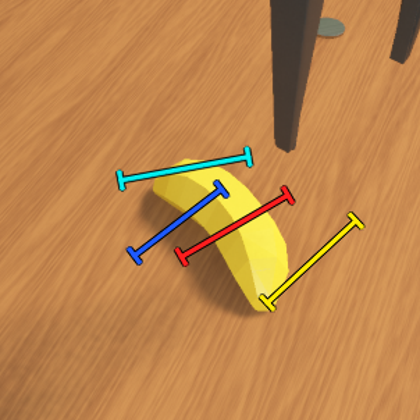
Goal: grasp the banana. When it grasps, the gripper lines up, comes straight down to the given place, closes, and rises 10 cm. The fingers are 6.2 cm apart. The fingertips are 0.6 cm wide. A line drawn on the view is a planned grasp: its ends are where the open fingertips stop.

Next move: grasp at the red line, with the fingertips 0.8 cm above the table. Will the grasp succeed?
Yes.
